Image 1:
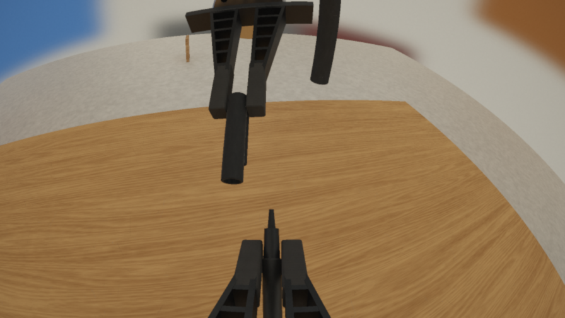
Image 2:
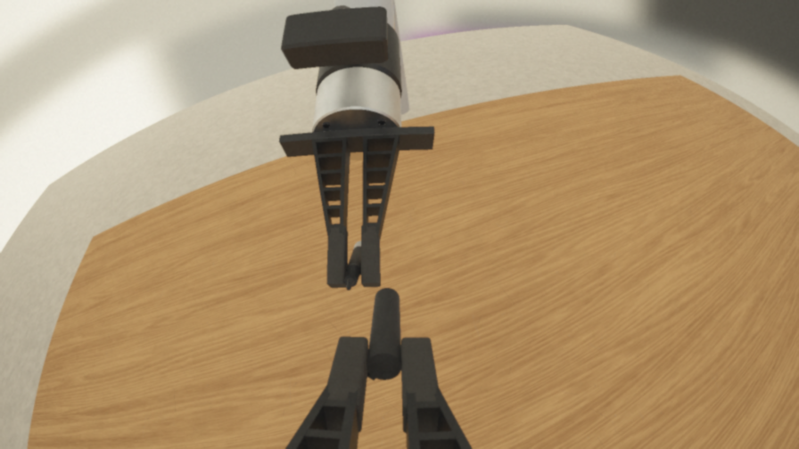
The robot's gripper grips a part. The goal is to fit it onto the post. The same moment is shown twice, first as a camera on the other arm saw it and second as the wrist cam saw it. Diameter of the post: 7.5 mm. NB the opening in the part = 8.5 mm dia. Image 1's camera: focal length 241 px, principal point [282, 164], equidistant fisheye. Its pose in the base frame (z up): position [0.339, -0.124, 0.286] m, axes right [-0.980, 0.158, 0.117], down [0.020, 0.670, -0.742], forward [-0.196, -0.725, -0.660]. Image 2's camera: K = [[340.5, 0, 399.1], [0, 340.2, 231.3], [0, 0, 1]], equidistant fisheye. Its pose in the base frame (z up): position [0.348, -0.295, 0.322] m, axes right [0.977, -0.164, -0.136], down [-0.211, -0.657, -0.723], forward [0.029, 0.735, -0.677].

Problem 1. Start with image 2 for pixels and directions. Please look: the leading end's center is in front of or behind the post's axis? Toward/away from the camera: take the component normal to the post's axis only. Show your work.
Image 2: leading end at [387, 298], post at [348, 288]
Image 1: leading end at [232, 181], post at [271, 209]
Let g be the gap along the axis, d the offset away from image 2's camera, and s the offset to the right in image 2
s ≈ 18.3 mm
In image 2 it looks -0.6 mm out along the axis: 0.44 g + 0.89 d - 0.11 s = -0.6
In image 1 it looks 13.2 mm out along the axis: 0.99 g - 0.17 d - 0.04 s = 13.2
Solving: g = 13.2 mm, d = -4.9 mm
Answer: in front
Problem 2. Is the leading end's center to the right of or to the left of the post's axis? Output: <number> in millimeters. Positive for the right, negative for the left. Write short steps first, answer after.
Leading end at [387, 298], post at [348, 288]
Gap along the axis ≈ 13.4 mm
Pushed straight on, it lands at [387, 286]
Its miss has a component of 38.3 px to the right
Scale that way ≈ 2.09 px/mm
Offset = 38.3 / 2.09 = 18.3 mm
Answer: +18.3
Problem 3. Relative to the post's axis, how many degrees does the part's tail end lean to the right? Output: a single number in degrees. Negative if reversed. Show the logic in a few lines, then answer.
Leading end at [387, 298]
30 mm back along its center line: [385, 335]
If it were straight, that would be at [385, 335]
The difference has a component of 0.0 px to the right
At about 2.76 px/mm, that's 0.0 / 2.76 = 0.0 mm
Its tail end leans asin(0.0 / 30) = 0° that way
Answer: 0
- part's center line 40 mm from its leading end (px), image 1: [237, 111]
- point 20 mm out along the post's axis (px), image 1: [271, 168]
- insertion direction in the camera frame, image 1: [0.01, 0.94, -0.35]
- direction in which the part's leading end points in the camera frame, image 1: [0.01, 0.94, -0.35]
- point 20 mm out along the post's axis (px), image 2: [342, 307]
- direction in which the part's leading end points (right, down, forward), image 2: [-0.01, -0.26, 0.96]
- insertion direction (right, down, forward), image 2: [-0.01, -0.26, 0.96]
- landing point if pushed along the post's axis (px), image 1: [230, 209]
